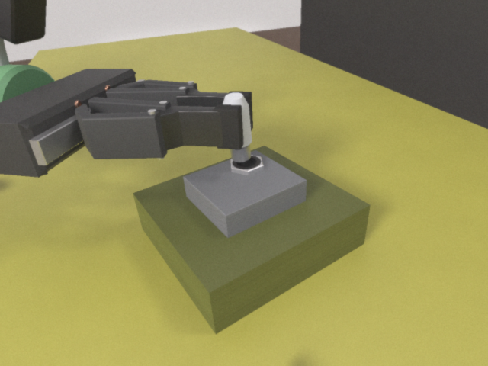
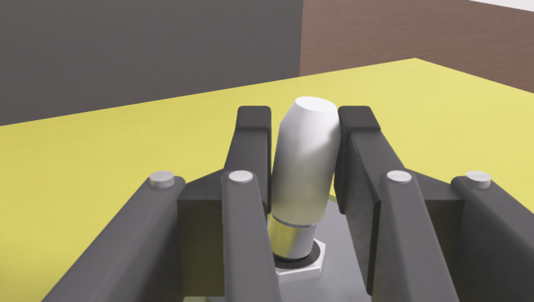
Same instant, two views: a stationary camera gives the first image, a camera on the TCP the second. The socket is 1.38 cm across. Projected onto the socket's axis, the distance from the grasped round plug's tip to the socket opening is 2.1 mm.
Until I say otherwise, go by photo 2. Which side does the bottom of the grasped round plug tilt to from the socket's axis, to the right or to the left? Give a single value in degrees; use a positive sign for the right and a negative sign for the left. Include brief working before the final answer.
Bottom at (287, 250)
30 mm back along its center line: (305, 157)
If it were straight, that would be at (292, 156)
The difference has a component of 13.1 px to the right
At about 3.74 px/mm, that's 13.1 / 3.74 = 3.5 mm
Its back end leans asin(3.5 / 30) = 7° that way, so its bottom points to the left
=> -7
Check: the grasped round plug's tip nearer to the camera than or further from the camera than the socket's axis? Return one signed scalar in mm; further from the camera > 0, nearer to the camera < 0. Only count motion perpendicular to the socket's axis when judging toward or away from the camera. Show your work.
Photo 2: bottom at (287, 250), socket at (287, 249)
Photo 1: bottom at (241, 158), socket at (246, 162)
Let g be the gap along the axis, d the offset away from photo 2's camera, and s the offset to the right in photo 2
s ≈ 0.1 mm
In photo 2 it looks -0.2 mm out along the axis: 0.83 g + 0.56 d = -0.2
In photo 1 it looks -3.3 mm across the axis (right is positive): 0.95 d - 0.32 s = -3.3
Solving: g = 2.1 mm, d = -3.4 mm
=> -3.4
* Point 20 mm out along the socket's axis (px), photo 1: (244, 134)
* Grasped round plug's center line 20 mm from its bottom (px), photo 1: (238, 133)
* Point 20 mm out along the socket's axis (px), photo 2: (290, 189)
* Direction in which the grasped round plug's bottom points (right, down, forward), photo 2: [-0.14, 0.90, 0.41]
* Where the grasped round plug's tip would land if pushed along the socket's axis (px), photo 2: (287, 256)
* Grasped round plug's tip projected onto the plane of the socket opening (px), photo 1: (241, 161)
